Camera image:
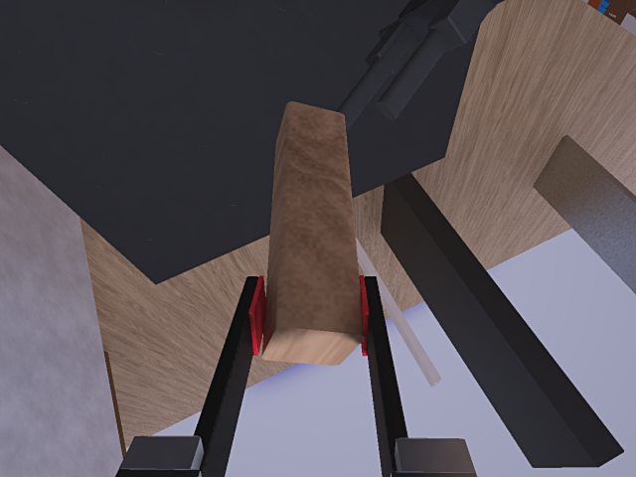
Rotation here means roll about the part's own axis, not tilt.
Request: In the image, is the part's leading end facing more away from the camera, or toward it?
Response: Away
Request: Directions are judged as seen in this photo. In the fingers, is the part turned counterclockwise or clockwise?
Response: Clockwise
